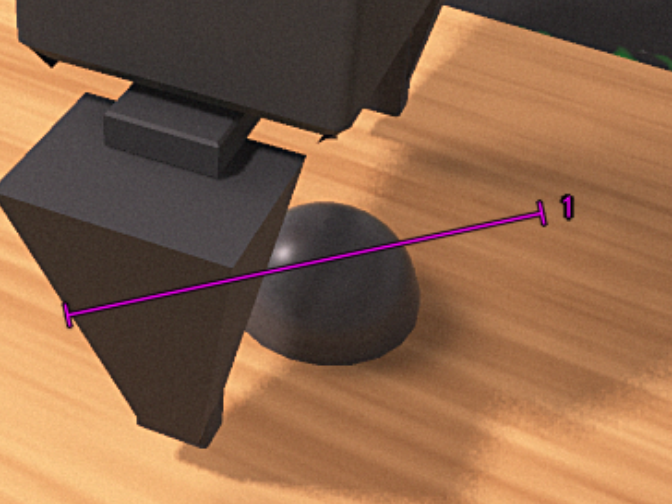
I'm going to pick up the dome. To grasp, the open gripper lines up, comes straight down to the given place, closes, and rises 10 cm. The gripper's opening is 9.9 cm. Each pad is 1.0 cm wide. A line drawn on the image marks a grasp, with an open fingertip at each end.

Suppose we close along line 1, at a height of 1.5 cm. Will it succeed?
No.
